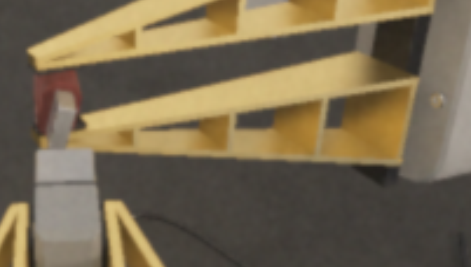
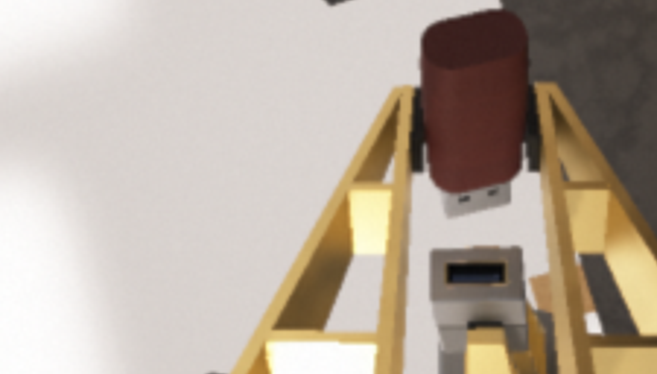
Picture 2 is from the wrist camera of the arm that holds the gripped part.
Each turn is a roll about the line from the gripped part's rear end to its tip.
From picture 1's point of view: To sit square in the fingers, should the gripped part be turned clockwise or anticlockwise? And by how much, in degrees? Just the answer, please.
15° anticlockwise
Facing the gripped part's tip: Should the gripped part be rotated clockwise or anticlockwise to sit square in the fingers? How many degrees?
15° anticlockwise
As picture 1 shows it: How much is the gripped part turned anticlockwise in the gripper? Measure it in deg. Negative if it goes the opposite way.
-15
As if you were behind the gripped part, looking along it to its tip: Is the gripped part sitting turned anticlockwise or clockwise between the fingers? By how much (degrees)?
15° anticlockwise
